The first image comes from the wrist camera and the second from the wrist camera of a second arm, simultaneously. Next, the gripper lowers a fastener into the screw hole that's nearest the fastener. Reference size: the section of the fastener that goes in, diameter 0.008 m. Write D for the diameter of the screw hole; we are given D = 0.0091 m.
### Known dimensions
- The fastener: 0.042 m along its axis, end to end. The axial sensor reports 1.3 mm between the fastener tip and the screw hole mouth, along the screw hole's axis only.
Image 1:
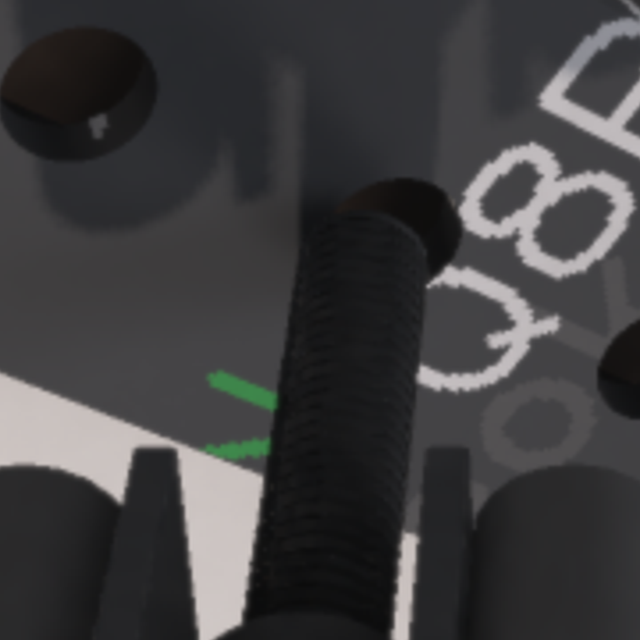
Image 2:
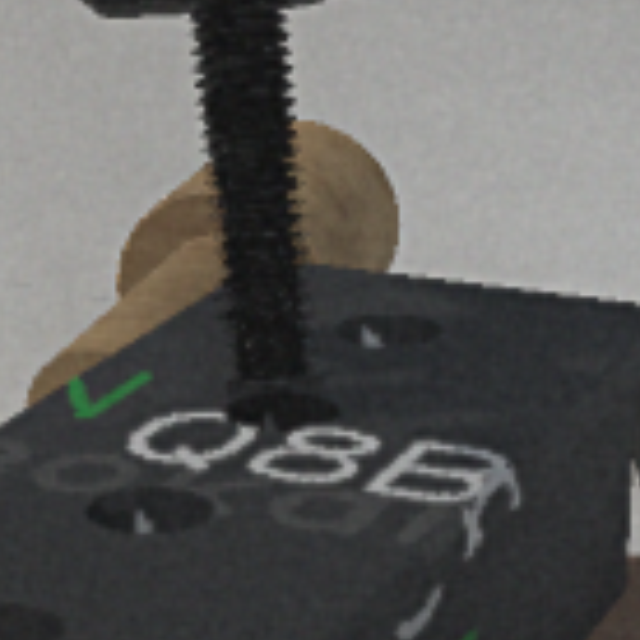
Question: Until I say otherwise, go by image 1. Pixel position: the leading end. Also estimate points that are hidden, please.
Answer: (364, 258)
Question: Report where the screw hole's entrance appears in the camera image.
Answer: (391, 239)
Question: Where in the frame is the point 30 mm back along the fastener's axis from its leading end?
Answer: (319, 609)
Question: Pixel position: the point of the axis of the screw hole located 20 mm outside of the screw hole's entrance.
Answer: (483, 443)
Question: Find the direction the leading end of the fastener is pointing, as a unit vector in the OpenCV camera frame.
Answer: [0.00, -0.56, 0.83]
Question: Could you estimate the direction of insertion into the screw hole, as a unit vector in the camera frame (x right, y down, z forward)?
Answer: [-0.32, -0.53, 0.79]
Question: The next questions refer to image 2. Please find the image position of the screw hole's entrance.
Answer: (281, 411)
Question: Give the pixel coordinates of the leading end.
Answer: (274, 387)
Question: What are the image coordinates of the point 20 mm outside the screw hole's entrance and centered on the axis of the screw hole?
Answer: (281, 158)
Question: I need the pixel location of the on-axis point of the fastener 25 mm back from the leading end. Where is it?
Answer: (243, 65)
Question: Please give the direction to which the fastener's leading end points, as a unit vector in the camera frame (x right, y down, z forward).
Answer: [0.09, 1.00, 0.02]
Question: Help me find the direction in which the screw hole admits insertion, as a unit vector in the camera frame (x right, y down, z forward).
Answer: [-0.02, 0.94, 0.33]
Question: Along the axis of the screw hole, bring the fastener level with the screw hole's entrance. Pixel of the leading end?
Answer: (274, 403)
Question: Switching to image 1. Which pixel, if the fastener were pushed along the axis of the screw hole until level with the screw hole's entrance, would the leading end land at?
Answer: (358, 246)
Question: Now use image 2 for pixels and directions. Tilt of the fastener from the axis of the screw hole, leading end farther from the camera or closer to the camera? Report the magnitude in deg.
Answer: Closer, 18 degrees
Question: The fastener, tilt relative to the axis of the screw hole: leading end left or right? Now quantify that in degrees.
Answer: Right, 5 degrees
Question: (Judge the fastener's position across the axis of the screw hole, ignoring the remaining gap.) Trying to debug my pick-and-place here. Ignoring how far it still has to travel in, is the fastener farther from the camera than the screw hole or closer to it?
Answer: Farther
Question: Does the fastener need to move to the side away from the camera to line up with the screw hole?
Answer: No
